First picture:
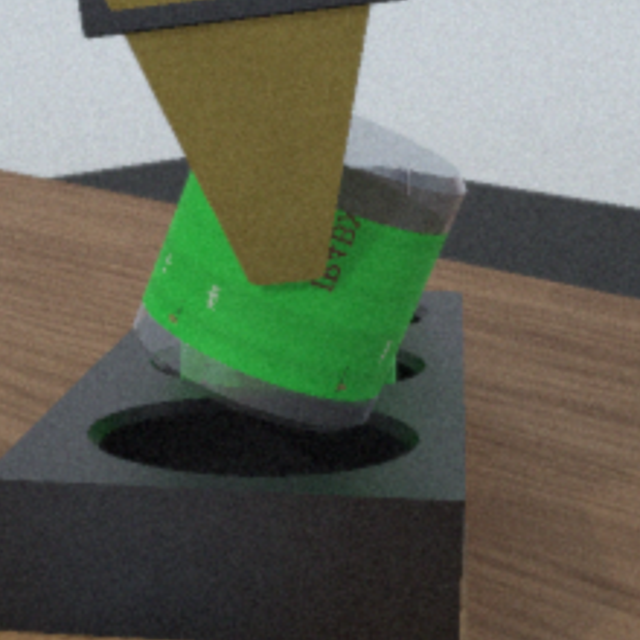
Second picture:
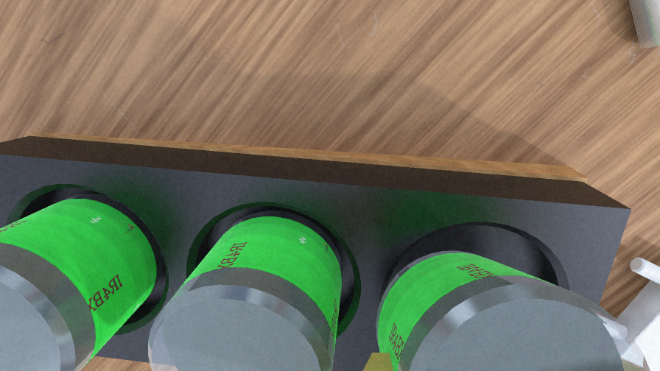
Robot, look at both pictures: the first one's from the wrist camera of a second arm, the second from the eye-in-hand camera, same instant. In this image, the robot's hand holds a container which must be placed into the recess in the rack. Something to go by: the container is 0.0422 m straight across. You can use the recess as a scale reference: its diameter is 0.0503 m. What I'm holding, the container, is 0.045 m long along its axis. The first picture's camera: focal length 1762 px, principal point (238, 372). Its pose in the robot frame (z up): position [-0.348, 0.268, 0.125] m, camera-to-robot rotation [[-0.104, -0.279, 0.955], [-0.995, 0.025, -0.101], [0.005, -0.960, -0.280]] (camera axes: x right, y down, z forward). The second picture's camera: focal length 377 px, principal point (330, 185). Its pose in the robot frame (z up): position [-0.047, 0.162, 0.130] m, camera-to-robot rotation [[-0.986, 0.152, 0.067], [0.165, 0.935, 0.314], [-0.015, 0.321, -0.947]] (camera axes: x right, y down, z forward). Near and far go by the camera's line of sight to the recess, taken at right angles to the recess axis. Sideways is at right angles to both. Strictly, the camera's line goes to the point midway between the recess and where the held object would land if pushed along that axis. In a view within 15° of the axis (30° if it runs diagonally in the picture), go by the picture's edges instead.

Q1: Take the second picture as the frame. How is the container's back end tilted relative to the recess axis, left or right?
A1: Right
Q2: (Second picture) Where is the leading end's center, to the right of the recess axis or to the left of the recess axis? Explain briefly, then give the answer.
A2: Leading end at (450, 325), recess at (471, 305)
Gap along the axis ≈ 7.7 mm
Pushed straight in, it lands at (445, 308)
Its miss has a component of 25.6 px left
Scale that way ≈ 3.45 px/mm
Offset = 25.6 / 3.45 = 7.4 mm
=> Left
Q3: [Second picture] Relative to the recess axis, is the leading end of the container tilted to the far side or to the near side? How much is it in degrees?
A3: Far side, 18°
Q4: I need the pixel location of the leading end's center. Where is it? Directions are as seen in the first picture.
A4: (248, 377)
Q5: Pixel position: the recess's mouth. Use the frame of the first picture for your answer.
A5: (252, 433)
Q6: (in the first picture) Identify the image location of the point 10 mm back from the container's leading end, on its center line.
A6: (269, 323)
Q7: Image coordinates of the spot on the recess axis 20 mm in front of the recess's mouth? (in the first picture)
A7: (254, 312)
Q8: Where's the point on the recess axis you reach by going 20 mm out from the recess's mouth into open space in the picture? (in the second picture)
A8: (493, 356)
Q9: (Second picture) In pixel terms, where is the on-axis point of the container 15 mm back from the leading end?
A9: (470, 346)
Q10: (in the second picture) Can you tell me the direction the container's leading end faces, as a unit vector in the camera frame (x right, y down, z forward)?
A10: [0.01, 0.04, 1.00]
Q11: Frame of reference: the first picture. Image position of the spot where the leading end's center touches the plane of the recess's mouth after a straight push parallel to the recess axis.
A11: (247, 422)
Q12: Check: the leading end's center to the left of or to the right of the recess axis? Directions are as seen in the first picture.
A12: Left
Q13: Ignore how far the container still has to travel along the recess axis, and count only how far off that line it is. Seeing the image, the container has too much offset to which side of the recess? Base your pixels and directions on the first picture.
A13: The left
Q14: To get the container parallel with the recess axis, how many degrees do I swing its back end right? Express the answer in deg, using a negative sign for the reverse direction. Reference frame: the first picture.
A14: -20
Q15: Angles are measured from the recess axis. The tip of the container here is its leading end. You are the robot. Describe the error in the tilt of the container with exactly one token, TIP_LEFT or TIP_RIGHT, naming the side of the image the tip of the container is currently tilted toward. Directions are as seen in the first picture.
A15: TIP_LEFT
